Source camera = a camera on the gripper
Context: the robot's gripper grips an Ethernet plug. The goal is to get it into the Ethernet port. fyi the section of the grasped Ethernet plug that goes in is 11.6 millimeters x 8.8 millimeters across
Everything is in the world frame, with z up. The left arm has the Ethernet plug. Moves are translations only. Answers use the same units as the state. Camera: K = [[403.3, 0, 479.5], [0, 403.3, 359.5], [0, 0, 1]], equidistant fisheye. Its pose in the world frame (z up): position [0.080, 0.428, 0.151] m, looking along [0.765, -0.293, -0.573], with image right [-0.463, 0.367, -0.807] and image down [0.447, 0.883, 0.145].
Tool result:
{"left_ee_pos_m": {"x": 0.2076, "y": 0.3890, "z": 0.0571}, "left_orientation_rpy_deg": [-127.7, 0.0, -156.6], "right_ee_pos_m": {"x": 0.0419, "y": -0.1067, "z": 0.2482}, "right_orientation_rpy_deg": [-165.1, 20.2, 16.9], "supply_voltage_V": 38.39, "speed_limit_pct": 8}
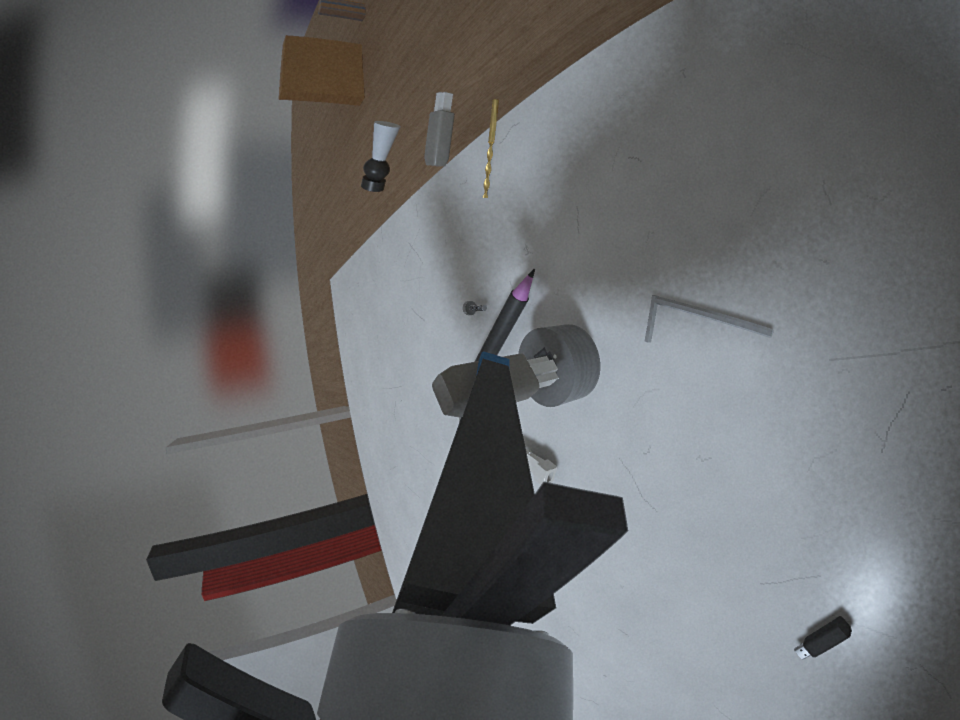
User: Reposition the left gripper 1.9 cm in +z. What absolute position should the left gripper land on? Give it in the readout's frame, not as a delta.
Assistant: {"x": 0.2076, "y": 0.3890, "z": 0.0761}
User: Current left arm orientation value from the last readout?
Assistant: [-127.7, 0.0, -156.6]
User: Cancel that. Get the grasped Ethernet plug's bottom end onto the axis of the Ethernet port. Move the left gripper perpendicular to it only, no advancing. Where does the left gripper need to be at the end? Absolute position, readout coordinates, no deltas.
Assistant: {"x": 0.2165, "y": 0.3829, "z": 0.0571}
